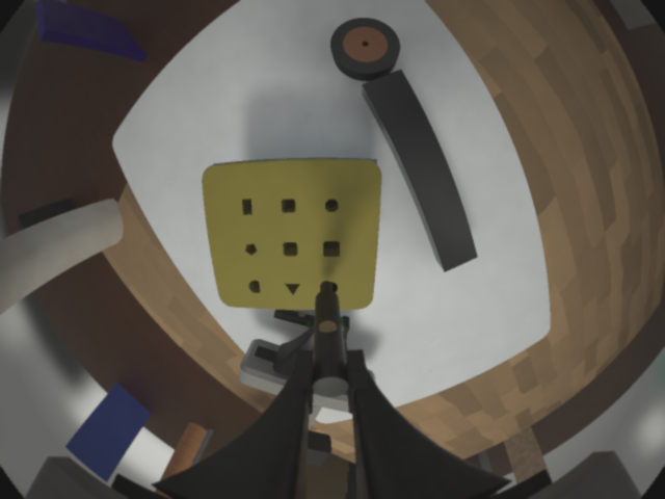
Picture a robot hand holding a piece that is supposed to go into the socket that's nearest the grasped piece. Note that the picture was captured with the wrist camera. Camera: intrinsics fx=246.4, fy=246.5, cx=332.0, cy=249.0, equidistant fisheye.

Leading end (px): x=326, y=285
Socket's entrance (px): x=331, y=287
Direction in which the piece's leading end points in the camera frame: [-0.04, -0.38, 0.92]
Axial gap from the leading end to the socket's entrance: 7.3 mm
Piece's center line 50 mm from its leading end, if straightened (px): x=326, y=342
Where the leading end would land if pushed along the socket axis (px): x=326, y=280
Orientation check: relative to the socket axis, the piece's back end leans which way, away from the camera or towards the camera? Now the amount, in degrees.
Away, 2 degrees
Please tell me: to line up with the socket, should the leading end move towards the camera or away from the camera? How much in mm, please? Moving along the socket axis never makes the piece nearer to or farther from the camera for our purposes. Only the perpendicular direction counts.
Away, 5.6 mm
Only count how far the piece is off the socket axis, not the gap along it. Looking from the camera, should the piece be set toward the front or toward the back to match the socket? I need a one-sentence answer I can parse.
It should be set toward the back.
